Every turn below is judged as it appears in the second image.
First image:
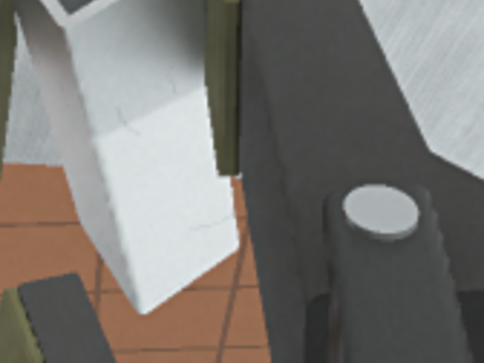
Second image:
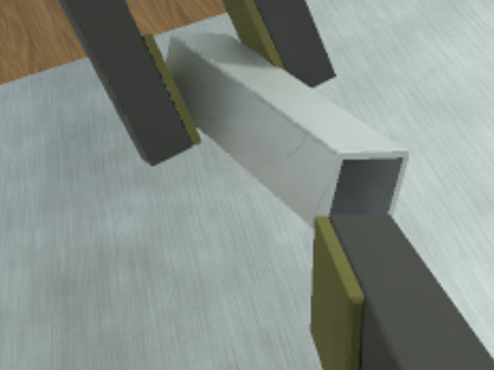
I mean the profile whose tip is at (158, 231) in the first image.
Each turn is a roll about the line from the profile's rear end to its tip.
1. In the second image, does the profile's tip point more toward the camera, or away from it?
Toward
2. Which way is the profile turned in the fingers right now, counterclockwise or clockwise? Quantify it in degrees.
Clockwise, 31°
